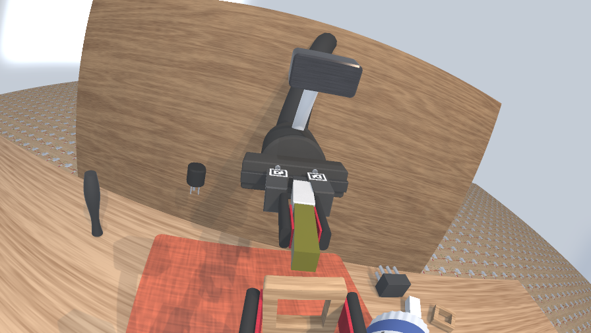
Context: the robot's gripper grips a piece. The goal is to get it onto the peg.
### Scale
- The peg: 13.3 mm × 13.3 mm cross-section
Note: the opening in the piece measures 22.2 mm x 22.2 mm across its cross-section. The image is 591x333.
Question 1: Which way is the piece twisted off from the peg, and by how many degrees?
Counterclockwise, 3°
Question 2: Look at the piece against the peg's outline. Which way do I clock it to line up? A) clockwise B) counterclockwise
A
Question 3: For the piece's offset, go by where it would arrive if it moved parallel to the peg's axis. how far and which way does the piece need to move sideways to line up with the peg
2.7 mm right
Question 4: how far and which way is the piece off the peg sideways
2.7 mm left
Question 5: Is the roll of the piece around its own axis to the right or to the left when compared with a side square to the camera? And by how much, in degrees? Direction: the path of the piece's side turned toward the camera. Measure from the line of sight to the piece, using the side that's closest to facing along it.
right, 8°
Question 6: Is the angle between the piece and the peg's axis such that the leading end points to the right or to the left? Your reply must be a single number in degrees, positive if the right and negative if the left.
-2
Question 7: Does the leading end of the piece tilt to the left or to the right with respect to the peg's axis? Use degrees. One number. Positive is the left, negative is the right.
+2
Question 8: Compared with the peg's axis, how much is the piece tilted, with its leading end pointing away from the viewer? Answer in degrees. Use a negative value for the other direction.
-1
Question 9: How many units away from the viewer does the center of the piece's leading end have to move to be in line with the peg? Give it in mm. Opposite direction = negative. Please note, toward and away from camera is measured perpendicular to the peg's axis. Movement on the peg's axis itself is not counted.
-5.3
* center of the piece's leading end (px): (301, 301)
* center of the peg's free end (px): (305, 262)
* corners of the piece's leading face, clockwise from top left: (264, 274), (344, 276), (331, 321), (263, 320)
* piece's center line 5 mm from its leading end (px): (301, 309)
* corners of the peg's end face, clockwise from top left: (294, 251), (320, 253), (315, 272), (290, 269)
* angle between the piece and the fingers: 1°
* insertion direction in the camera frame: [0.01, -0.32, 0.95]
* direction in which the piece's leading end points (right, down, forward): [-0.02, -0.33, 0.94]
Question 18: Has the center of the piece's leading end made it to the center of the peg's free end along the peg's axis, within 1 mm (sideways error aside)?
no
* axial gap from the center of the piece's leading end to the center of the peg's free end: 22.9 mm
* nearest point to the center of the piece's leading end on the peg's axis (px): (306, 294)
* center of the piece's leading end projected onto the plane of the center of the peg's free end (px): (300, 269)
